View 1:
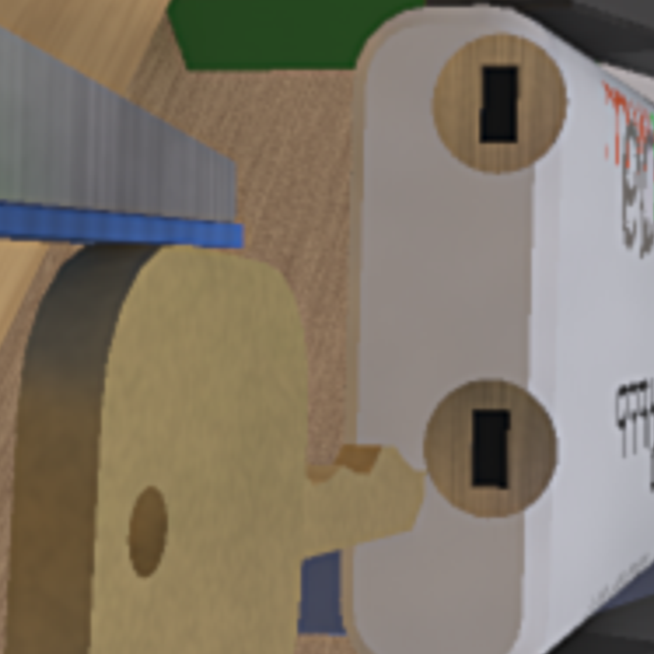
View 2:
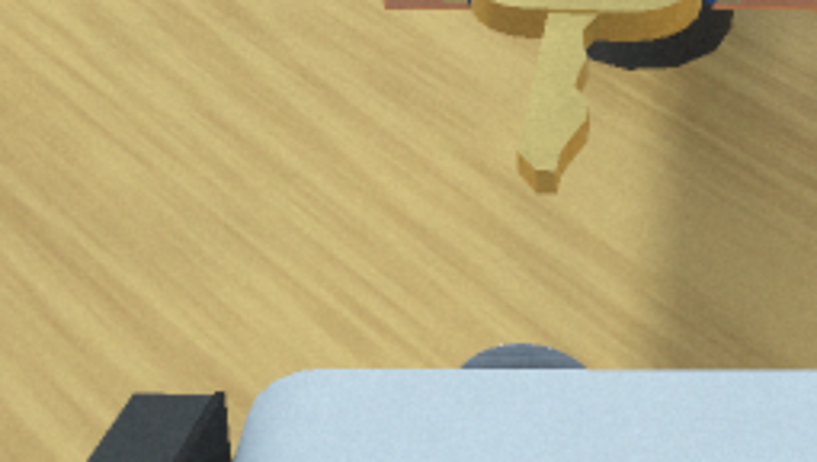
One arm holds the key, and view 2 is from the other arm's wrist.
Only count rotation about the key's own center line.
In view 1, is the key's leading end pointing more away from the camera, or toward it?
away
